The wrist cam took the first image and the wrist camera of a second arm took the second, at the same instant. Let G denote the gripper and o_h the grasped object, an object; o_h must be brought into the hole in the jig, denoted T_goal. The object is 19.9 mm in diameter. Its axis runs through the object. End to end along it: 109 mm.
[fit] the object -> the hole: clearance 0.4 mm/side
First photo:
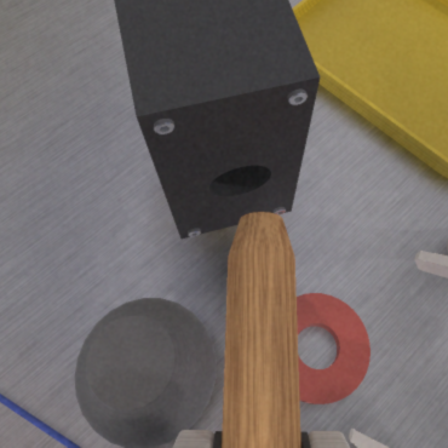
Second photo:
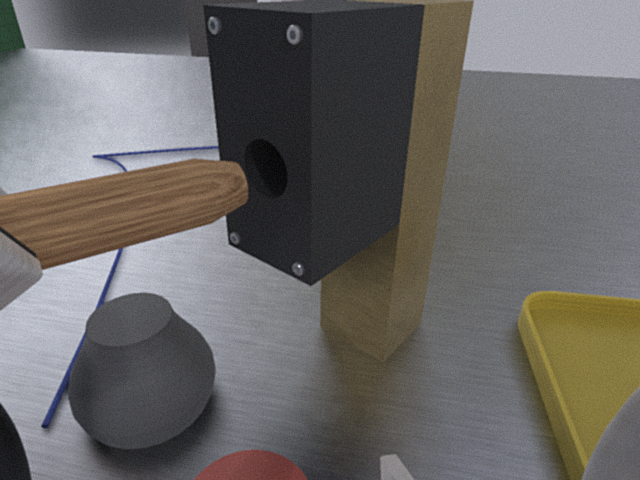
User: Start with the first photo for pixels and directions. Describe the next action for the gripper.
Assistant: Tilt the object's tail end 15° right and 2° away from the camera, pivoting on its tip. Shift the object 3.0 mm left. Then push it straight in.
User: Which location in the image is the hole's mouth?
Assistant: (240, 181)
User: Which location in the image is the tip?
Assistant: (261, 220)
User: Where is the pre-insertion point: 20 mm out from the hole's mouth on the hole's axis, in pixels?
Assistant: (257, 239)
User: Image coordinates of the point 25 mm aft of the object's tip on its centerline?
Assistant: (261, 302)
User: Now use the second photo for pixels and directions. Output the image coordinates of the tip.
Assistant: (238, 183)
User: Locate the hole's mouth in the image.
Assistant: (265, 169)
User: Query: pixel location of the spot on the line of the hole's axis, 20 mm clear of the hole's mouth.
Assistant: (218, 187)
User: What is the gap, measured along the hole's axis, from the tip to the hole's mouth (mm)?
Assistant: 14.6
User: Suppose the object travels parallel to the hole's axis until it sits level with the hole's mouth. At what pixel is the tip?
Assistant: (271, 169)
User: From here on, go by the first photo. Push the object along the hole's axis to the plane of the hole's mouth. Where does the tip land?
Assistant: (249, 178)
